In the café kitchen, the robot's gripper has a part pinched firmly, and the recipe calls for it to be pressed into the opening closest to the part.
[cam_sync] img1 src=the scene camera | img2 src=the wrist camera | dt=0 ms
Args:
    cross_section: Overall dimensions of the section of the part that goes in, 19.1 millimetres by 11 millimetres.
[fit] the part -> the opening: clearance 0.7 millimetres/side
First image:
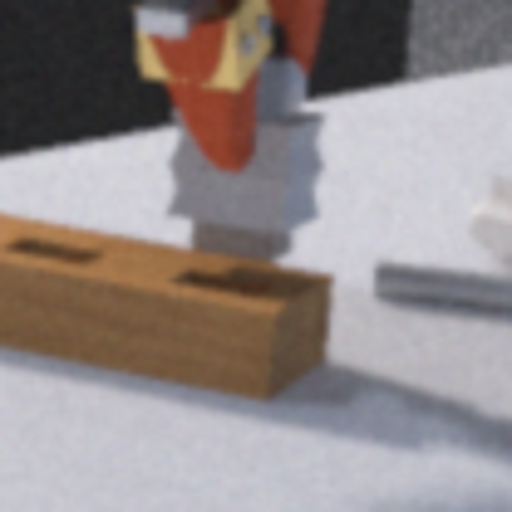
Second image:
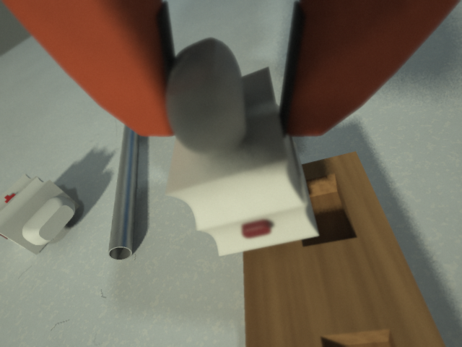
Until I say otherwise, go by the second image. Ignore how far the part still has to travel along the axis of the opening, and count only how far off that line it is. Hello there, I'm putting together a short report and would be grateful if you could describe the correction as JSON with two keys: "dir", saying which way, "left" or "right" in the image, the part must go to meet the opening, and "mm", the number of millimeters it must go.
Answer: {"dir": "right", "mm": 12}
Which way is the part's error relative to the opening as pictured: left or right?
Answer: Left
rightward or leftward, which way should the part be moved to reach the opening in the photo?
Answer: rightward
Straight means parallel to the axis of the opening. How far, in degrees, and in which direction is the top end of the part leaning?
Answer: 3° to the left
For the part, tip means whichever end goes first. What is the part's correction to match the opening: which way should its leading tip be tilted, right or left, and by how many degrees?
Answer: Left, 3 degrees
